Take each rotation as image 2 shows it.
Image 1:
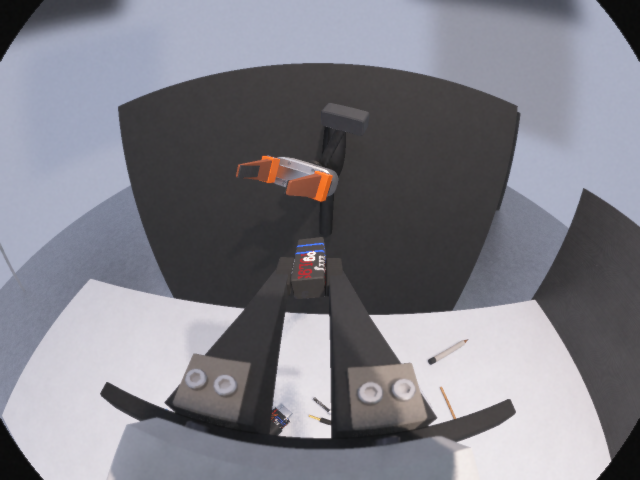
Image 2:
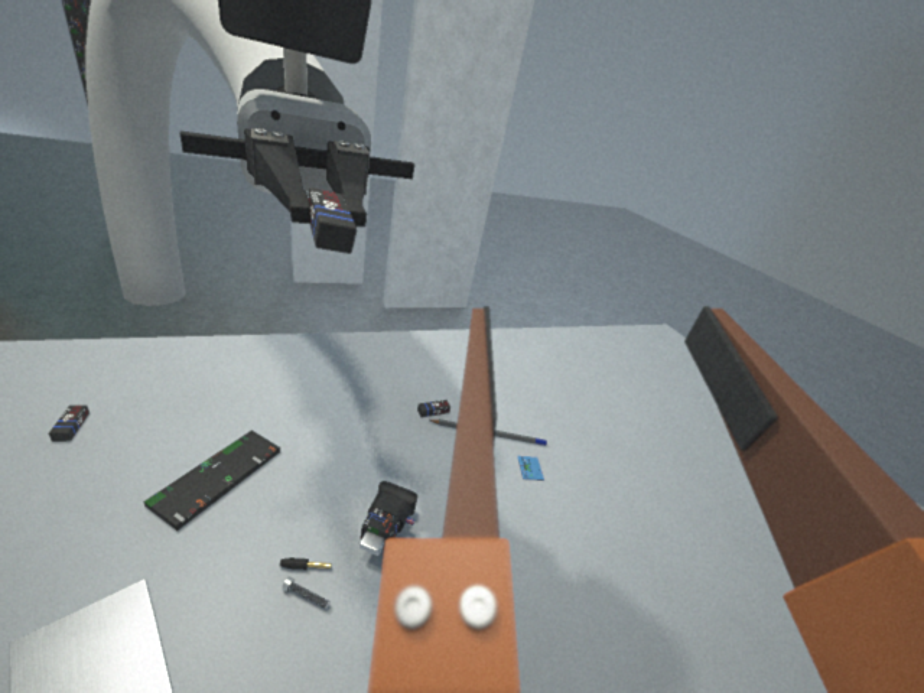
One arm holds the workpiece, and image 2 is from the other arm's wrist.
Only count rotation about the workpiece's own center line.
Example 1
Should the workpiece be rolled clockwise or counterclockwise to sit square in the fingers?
counterclockwise
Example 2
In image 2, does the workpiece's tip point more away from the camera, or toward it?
toward
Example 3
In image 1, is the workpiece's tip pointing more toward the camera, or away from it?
away
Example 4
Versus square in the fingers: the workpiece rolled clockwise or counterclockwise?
clockwise
